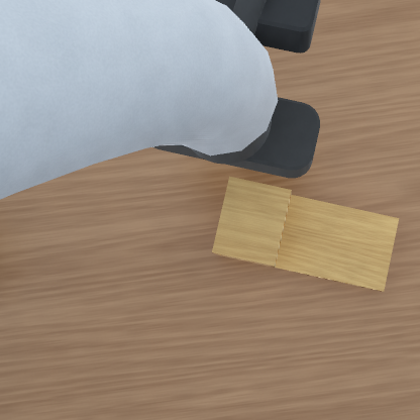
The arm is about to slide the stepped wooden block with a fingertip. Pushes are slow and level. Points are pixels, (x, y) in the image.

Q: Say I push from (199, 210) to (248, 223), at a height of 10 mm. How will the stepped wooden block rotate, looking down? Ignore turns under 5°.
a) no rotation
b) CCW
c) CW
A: a
